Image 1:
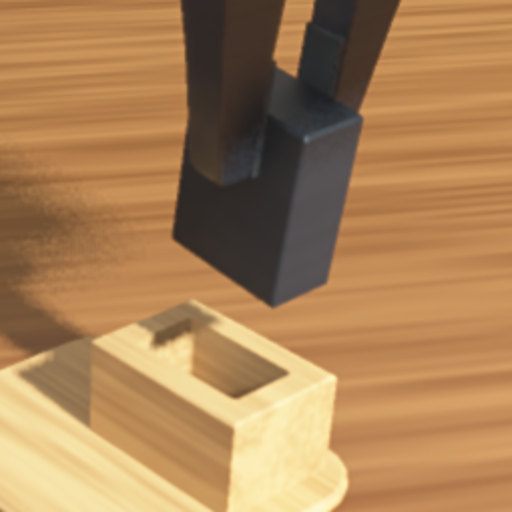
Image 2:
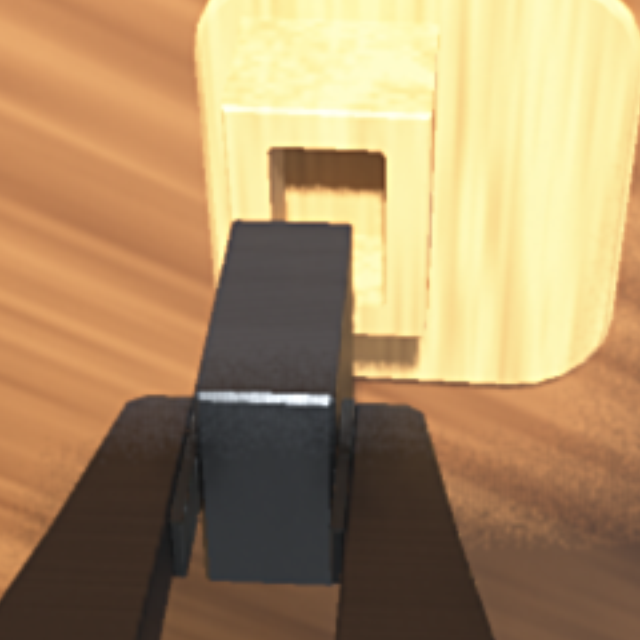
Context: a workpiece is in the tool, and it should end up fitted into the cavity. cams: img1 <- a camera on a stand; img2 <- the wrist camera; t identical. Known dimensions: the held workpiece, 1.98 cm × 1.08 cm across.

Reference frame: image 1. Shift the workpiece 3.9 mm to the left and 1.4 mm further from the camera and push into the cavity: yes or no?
No. Swing the workpiece's rear end 5° to the left and 6° further from the camera, pivoting on its leading end. Then make that move, and guide it straight in.
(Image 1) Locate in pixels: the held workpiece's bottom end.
(247, 262)
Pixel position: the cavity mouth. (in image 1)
(212, 357)
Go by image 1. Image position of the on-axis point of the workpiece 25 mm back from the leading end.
(278, 92)
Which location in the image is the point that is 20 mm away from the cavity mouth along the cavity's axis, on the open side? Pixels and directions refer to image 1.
(221, 228)
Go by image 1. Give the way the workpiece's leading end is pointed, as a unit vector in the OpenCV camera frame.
[-0.10, 0.75, 0.66]
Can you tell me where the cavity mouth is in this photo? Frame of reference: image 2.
(328, 230)
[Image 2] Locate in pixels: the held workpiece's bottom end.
(294, 310)
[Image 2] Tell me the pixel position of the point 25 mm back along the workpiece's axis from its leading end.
(267, 496)
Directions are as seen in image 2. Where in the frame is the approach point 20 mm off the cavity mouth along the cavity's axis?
(308, 372)
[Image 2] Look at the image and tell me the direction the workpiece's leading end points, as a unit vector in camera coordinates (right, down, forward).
[0.06, -0.56, 0.83]
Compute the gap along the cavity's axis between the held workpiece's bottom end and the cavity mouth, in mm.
15.9 mm
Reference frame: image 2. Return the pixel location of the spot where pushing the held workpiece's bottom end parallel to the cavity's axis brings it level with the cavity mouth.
(311, 199)
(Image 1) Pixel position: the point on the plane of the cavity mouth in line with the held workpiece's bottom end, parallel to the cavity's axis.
(239, 364)
